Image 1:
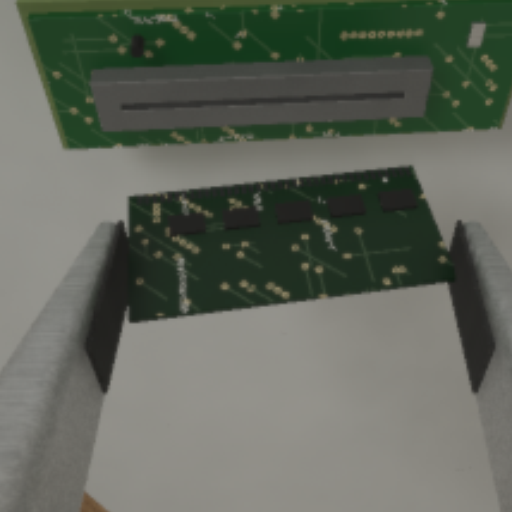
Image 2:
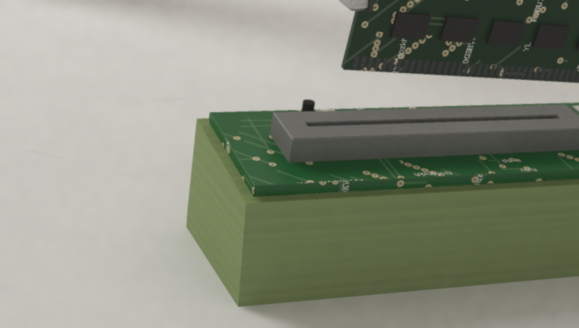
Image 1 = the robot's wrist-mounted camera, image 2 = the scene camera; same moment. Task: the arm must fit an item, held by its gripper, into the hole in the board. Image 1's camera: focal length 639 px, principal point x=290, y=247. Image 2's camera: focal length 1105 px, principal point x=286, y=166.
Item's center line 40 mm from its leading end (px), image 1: x=297, y=299
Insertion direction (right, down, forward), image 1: [-0.09, -0.75, 0.66]

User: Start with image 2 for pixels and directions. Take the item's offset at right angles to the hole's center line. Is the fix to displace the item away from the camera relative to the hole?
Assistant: Yes
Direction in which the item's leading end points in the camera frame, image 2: [-0.21, 0.86, 0.46]

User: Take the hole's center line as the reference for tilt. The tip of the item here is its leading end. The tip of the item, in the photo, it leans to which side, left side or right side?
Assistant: left

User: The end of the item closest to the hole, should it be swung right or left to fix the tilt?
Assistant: It should be swung right.
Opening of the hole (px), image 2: x=438, y=120

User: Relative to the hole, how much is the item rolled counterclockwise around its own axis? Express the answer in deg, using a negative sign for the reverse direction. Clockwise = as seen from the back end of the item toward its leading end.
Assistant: 0
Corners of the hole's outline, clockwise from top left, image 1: x=126, y=104, x=400, y=92, x=399, y=98, x=127, y=110
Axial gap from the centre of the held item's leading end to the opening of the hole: 19.2 mm
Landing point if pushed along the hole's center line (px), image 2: x=462, y=141
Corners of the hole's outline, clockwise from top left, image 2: x=310, y=122, x=553, y=114, x=557, y=118, x=313, y=125
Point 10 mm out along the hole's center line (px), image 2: x=445, y=87
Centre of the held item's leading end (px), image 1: x=273, y=181
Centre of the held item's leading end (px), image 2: x=477, y=76
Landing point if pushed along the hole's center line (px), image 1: x=269, y=138
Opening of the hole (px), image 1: x=265, y=101

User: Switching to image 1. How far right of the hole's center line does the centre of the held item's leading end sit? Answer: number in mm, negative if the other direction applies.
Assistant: 0.0

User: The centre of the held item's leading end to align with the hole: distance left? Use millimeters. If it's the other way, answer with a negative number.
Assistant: 0.0
